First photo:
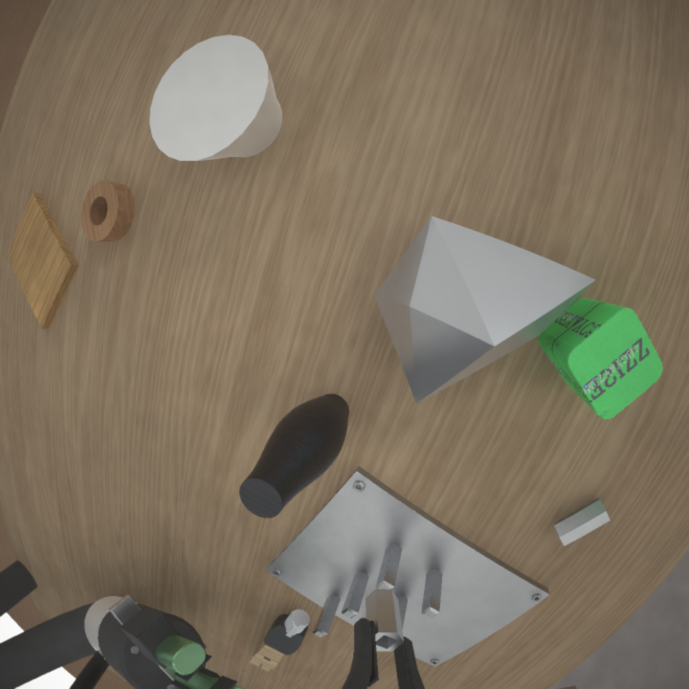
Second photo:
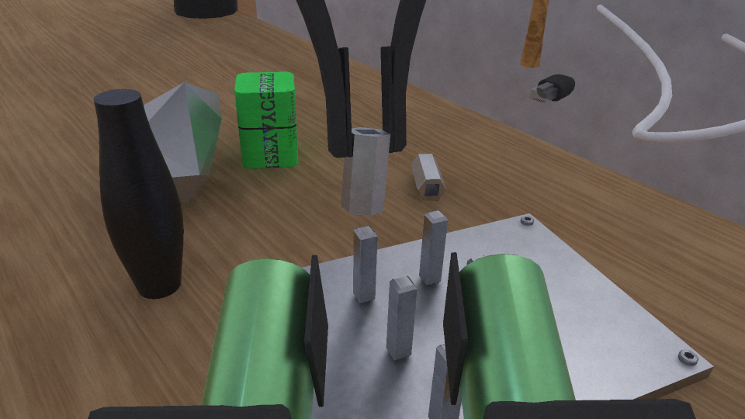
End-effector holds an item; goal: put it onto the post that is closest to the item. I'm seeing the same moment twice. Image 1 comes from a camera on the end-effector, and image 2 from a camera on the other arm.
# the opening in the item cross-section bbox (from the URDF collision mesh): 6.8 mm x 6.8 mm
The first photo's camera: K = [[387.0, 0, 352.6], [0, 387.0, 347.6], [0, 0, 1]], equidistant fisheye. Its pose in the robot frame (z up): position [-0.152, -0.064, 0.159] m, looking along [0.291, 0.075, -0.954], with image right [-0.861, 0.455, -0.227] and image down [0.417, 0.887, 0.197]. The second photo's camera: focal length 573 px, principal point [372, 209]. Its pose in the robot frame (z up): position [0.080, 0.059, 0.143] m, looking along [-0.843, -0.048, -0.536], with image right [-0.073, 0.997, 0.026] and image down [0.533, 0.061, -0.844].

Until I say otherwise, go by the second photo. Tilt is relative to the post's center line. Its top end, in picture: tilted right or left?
right
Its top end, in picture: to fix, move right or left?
left
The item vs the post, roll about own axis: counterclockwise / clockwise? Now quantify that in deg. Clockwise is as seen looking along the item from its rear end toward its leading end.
0°
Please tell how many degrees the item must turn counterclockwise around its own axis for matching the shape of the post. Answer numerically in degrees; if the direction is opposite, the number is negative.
0
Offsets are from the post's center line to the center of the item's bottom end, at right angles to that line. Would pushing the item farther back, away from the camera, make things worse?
Yes
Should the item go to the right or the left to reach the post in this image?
The right
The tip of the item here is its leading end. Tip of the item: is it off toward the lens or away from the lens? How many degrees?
Toward the lens, 13°
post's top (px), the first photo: [384, 588]
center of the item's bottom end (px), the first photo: [381, 598]
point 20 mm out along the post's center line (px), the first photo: [376, 621]
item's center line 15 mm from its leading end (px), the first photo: [383, 622]
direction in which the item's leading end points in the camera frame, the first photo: [0.00, -0.13, 0.99]
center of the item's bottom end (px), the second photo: [362, 209]
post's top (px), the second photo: [365, 230]
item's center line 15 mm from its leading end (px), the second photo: [365, 164]
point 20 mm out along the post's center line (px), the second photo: [366, 177]
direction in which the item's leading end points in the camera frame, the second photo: [-0.08, 0.94, 0.33]
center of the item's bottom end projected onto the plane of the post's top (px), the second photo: [361, 228]
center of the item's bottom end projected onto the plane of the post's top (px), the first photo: [384, 586]
